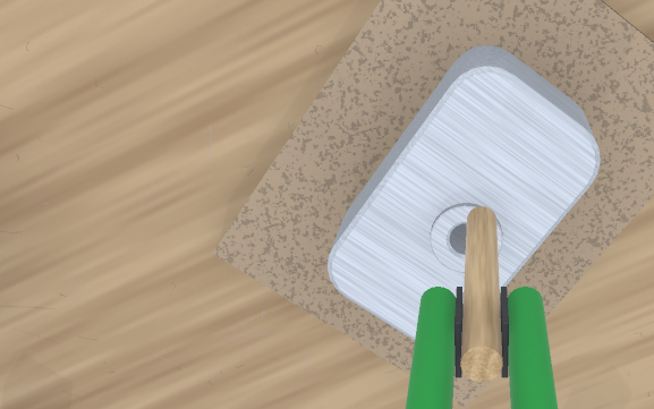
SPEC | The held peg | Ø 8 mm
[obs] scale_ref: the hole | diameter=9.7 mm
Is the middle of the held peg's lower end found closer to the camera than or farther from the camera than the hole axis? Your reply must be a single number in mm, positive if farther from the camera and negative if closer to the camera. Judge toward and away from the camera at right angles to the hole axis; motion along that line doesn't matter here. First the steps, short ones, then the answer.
Tip at (481, 220), hole at (466, 240)
Gap along the axis ≈ 10.0 mm
Pushed straight in, it lands at (481, 207)
Its miss has a component of 33.9 px closer to the camera
Scale that way ≈ 3.31 px/mm
Offset = 33.9 / 3.31 = 10.2 mm
=> -10.2

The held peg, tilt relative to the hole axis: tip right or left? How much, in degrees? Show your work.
Tip at (481, 220)
50 mm back along its center line: (481, 306)
If it were straight, that would be at (481, 306)
The difference has a component of 0.0 px left
At about 4.65 px/mm, that's 0.0 / 4.65 = 0.0 mm
Its rear end leans asin(0.0 / 50) = 0° that way
=> 0°

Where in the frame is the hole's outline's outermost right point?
(483, 240)

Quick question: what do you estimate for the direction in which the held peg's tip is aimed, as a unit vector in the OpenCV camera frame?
[0.00, -0.43, 0.90]
